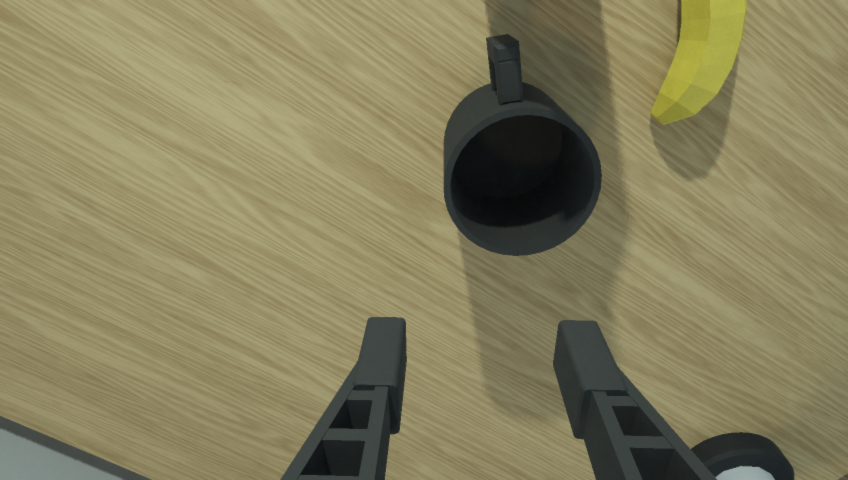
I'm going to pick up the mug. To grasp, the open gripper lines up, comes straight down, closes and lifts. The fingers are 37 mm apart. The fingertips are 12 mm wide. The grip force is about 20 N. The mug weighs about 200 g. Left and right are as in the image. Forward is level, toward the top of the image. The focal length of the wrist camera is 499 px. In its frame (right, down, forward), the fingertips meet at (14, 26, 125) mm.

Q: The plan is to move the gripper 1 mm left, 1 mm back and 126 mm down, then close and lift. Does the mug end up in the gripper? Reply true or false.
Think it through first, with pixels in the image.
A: Open fingertips: (421, 178) and (499, 179)
Their height above the table: 91 mm
Way in: clear.
Between the pads: nothing. They close 10 mm short of it.
Answer: false
